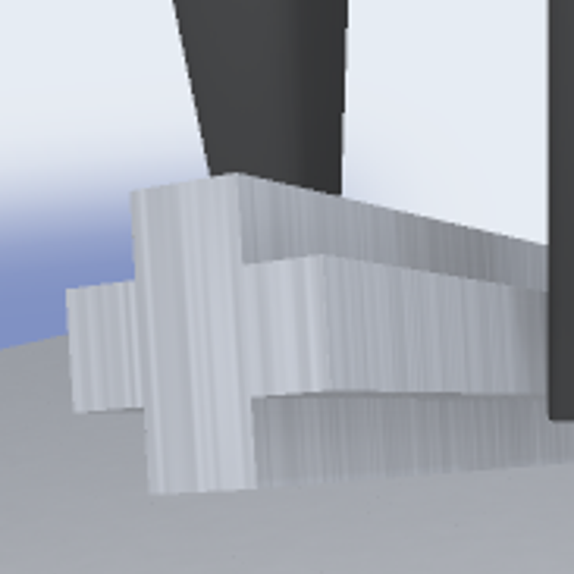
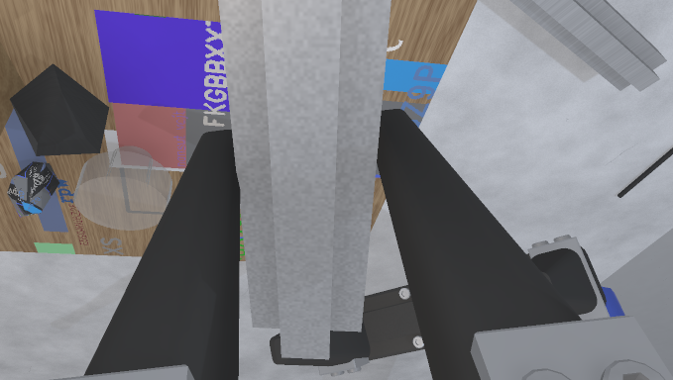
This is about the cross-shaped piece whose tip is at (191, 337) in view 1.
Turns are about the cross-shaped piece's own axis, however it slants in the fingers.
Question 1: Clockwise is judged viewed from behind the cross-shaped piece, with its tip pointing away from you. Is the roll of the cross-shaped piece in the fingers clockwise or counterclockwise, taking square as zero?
Clockwise
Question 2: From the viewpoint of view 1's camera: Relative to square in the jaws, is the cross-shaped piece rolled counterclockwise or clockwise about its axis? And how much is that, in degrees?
Counterclockwise, 6°
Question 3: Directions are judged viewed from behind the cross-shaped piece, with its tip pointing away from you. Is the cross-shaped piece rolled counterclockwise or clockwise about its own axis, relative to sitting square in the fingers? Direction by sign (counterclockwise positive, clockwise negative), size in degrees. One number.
-6
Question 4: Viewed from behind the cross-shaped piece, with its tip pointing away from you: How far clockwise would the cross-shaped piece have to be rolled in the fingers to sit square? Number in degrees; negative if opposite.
-6
